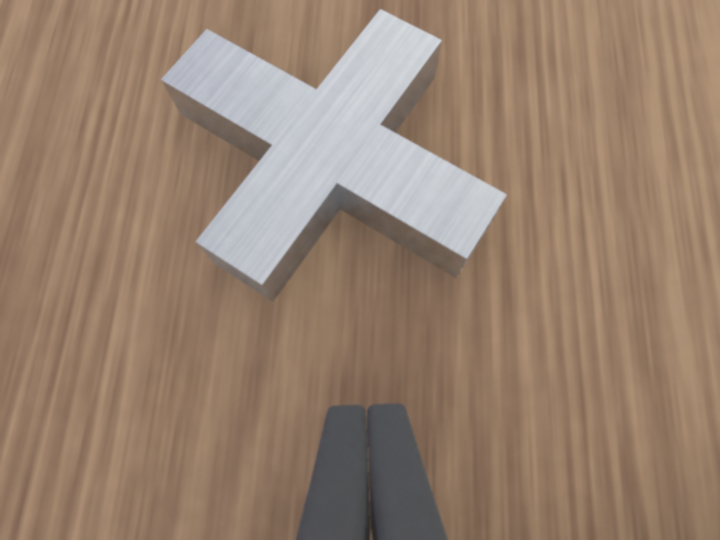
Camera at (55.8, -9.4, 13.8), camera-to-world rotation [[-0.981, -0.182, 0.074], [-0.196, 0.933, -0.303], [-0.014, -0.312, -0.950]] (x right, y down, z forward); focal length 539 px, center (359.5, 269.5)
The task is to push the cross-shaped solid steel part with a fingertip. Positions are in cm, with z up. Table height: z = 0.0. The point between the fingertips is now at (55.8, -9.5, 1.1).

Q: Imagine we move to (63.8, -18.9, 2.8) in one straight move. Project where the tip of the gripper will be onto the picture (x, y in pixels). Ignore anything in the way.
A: (132, 2)

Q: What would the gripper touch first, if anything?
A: The cross-shaped solid steel part
